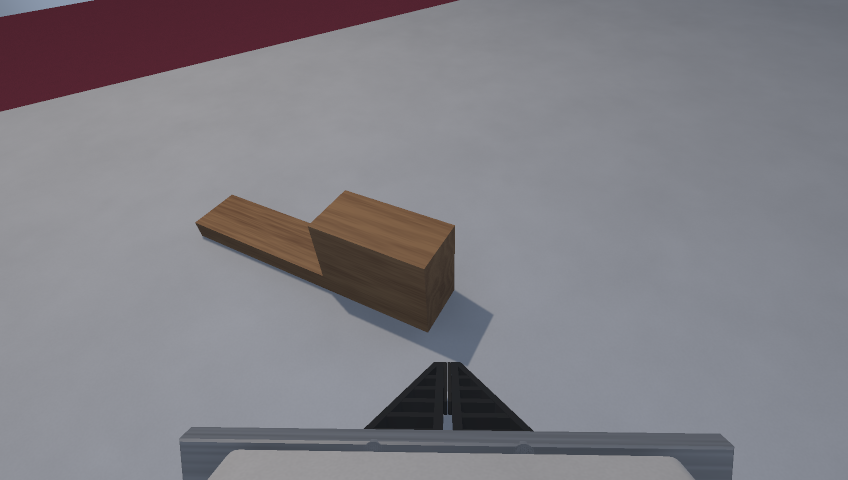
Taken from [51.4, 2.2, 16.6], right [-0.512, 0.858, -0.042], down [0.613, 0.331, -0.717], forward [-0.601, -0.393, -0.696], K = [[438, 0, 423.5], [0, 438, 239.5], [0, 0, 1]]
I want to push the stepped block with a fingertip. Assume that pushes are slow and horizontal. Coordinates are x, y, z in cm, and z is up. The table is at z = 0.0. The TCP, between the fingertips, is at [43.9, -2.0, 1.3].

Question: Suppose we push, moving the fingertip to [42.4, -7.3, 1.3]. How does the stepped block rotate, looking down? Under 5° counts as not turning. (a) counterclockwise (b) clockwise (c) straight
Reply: c

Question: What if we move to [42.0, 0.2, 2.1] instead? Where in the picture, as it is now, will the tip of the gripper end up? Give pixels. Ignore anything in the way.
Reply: [520, 345]

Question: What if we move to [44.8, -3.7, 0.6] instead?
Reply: [397, 377]

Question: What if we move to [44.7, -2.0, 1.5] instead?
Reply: [437, 381]

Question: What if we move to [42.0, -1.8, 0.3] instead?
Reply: [471, 347]
